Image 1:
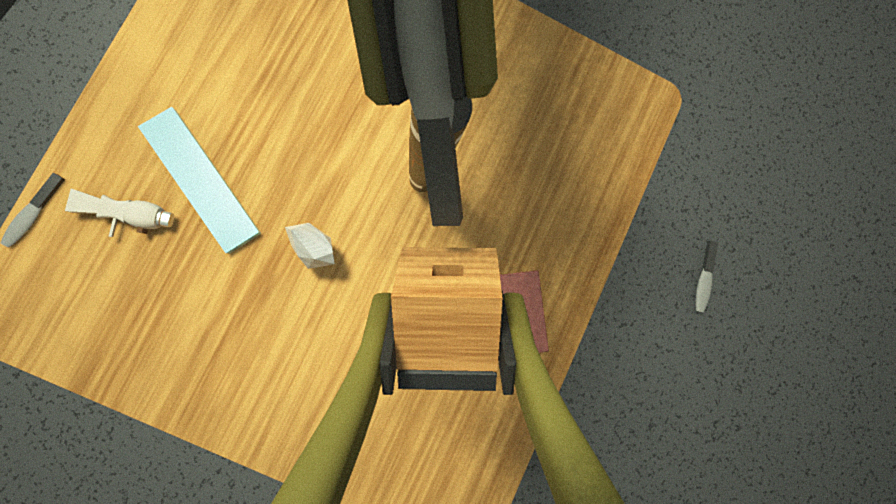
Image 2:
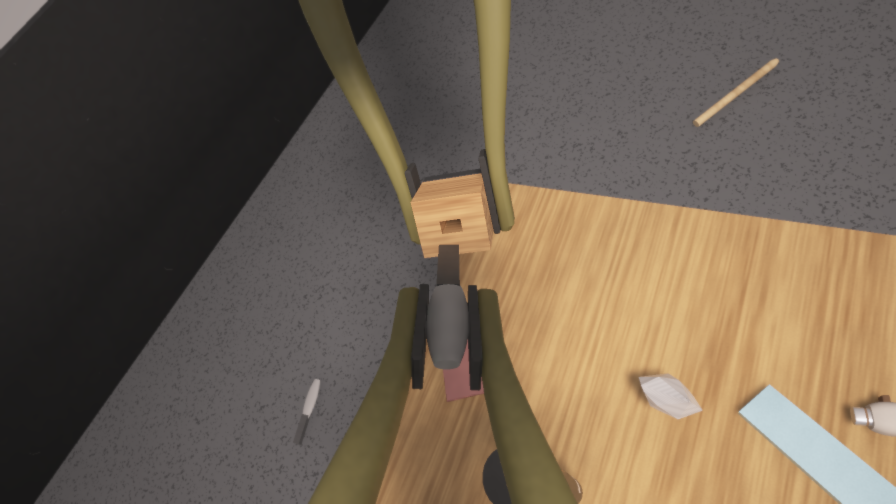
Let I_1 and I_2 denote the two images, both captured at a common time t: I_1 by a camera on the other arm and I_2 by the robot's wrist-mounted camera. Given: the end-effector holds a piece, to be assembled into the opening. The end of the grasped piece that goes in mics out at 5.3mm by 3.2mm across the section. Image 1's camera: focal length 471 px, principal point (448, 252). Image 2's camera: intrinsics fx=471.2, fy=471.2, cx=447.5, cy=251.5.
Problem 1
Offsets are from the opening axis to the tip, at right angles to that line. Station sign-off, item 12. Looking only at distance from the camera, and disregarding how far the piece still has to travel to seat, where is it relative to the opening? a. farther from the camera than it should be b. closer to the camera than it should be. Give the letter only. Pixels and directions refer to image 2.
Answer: a
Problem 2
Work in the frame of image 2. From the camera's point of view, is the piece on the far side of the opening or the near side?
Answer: The far side
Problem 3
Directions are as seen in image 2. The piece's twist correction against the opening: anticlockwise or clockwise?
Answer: The twist correction is anticlockwise.
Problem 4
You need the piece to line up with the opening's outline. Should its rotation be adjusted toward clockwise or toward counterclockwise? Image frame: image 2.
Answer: It should be adjusted toward counterclockwise.
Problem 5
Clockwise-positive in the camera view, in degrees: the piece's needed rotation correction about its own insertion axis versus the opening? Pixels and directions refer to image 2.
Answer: -10°
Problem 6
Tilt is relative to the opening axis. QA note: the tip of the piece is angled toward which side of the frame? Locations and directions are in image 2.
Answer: Left
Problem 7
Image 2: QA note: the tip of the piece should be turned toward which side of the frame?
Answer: Right
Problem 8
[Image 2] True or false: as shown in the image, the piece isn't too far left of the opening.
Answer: True
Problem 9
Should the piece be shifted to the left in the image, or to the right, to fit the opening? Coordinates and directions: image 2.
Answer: It should be shifted to the left.
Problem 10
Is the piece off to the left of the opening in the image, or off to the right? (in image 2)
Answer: It's off to the right.
